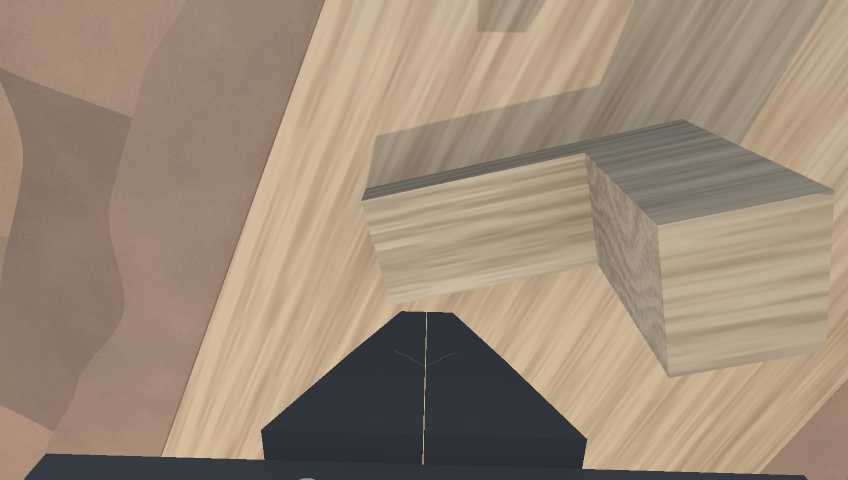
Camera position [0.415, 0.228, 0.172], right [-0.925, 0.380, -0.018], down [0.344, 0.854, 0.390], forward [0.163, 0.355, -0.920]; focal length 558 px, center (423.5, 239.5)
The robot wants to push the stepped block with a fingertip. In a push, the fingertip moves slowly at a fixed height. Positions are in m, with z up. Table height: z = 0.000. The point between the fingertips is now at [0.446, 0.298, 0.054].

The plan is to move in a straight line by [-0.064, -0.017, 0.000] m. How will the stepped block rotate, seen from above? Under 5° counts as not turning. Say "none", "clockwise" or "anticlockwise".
clockwise

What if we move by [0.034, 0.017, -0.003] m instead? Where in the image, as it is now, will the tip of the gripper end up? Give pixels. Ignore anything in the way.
[335, 421]

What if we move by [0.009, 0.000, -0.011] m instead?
[394, 328]

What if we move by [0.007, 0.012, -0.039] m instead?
[422, 306]

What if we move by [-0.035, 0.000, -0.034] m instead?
[537, 238]
